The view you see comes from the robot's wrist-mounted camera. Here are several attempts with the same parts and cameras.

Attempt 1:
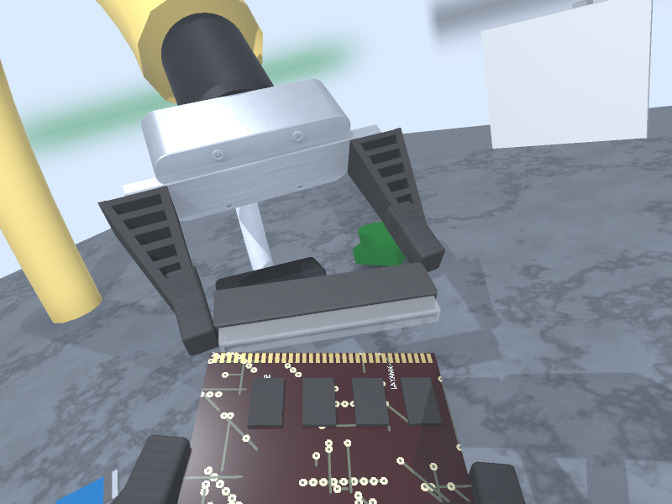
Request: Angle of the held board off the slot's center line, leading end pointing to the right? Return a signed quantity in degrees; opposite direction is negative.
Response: 9
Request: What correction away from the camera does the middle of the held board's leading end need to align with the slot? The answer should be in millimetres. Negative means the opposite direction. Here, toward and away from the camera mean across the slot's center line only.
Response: 2.1
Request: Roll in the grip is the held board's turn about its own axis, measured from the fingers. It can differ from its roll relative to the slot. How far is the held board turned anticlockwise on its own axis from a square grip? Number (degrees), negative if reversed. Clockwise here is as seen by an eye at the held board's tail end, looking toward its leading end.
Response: -1
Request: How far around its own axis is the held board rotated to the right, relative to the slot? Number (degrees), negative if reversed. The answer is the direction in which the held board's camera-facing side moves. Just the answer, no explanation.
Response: 4

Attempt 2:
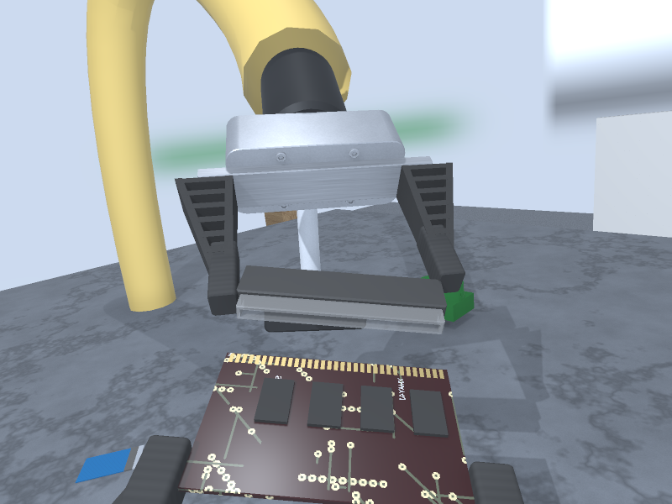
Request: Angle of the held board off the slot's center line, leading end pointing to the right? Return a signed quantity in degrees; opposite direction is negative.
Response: 0
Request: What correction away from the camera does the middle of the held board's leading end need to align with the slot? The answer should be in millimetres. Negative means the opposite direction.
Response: 0.0
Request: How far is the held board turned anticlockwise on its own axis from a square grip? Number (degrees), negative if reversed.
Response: 0
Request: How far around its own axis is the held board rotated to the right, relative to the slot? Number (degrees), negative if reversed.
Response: 0

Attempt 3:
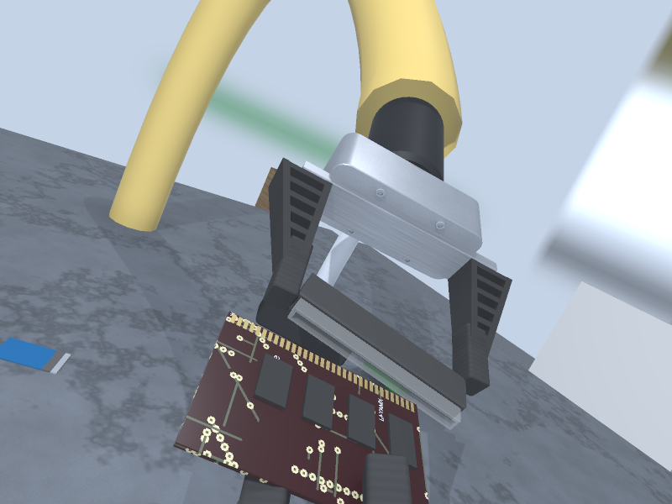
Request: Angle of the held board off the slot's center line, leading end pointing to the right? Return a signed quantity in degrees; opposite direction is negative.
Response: -12
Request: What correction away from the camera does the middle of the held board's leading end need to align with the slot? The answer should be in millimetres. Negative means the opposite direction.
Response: 13.0
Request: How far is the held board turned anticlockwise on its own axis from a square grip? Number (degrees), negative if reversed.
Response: -29
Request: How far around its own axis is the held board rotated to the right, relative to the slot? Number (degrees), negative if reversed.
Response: 1

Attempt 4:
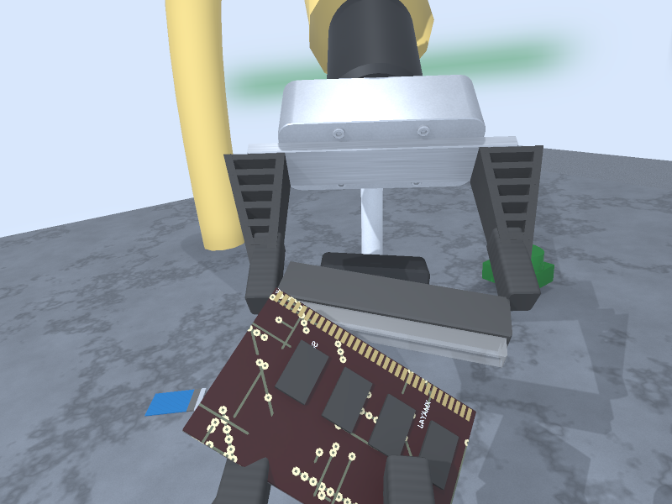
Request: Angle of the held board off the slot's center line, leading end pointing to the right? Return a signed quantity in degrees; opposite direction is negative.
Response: 11
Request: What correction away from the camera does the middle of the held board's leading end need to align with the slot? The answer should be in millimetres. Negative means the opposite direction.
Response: 5.4
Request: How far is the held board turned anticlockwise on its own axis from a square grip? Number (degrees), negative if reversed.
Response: -19
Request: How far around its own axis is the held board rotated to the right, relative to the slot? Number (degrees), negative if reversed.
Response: 24
